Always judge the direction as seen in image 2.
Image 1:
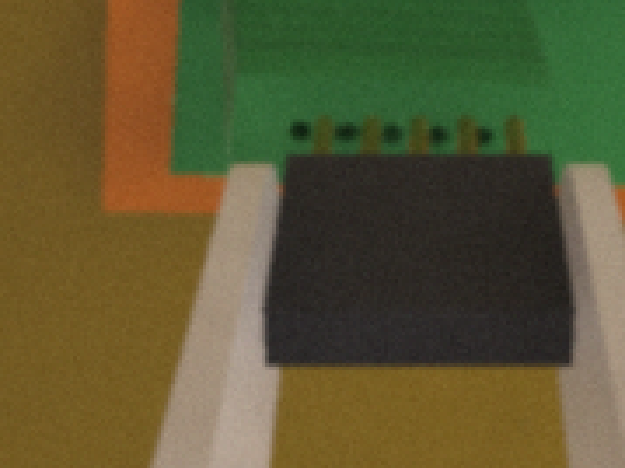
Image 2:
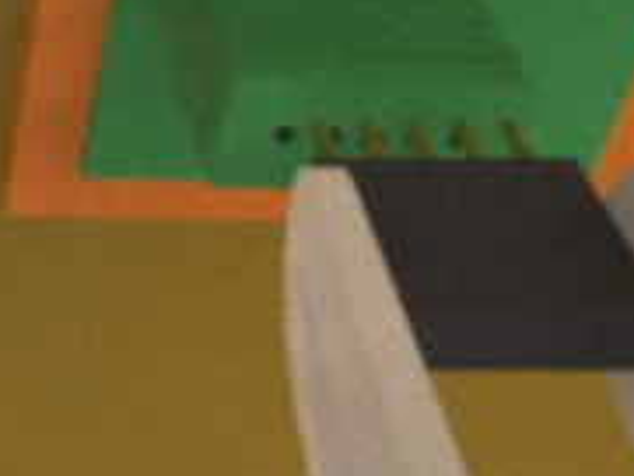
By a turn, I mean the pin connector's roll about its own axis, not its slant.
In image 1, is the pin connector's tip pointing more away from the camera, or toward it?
Away
